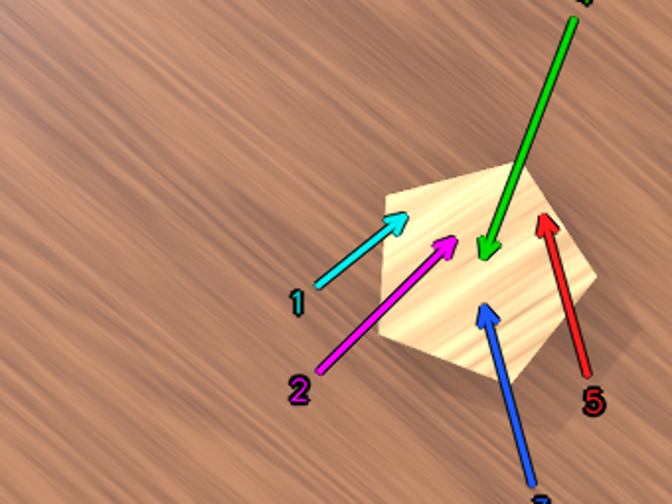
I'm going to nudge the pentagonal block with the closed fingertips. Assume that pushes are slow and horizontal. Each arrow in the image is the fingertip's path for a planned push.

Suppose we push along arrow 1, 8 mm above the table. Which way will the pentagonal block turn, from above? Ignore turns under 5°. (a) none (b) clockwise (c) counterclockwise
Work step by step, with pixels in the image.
The push goes from [318, 285] to [403, 216].
In the image, it goes mostly right.
The center of mass is at [476, 271].
The push's line passes above the center of mass.
Pushing right, above the center of mass, turns it clockwise.
Answer: b
